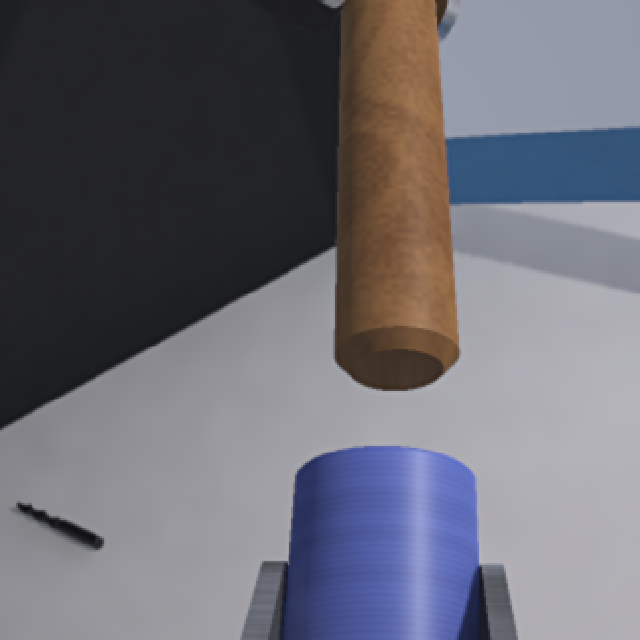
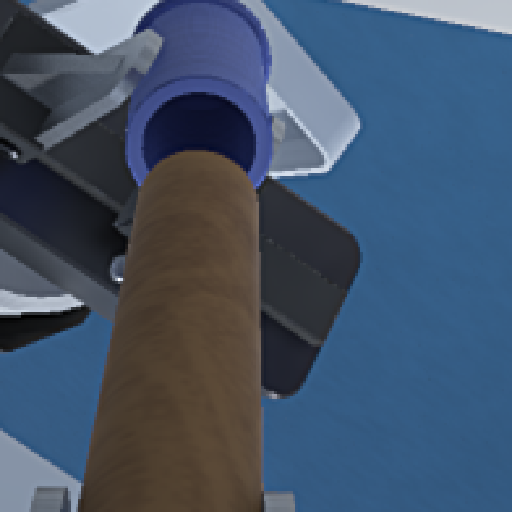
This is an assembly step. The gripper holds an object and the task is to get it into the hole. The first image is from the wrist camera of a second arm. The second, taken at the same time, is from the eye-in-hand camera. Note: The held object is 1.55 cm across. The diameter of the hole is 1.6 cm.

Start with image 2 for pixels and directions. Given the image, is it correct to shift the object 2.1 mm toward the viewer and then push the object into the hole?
No. Swing the object's rear end 2 degrees to the right, pivoting on its tip. Then make that move, and push it straight in.
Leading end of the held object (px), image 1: (397, 371)
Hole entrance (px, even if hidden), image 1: (385, 479)
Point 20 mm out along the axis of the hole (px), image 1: (388, 323)
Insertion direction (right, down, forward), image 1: [-0.01, 0.77, -0.64]
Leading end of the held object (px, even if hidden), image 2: (198, 200)
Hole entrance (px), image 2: (199, 146)
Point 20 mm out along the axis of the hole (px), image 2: (198, 211)
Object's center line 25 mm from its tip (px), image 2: (189, 299)
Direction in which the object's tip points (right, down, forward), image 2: [0.06, -0.24, 0.97]
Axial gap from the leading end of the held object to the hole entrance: 12.6 mm
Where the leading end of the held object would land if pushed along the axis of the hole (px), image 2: (198, 160)
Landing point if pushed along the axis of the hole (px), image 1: (395, 473)
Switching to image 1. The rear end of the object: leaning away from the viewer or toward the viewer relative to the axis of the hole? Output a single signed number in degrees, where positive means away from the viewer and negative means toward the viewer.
-1
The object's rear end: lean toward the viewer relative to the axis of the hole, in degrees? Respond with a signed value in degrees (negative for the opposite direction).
1
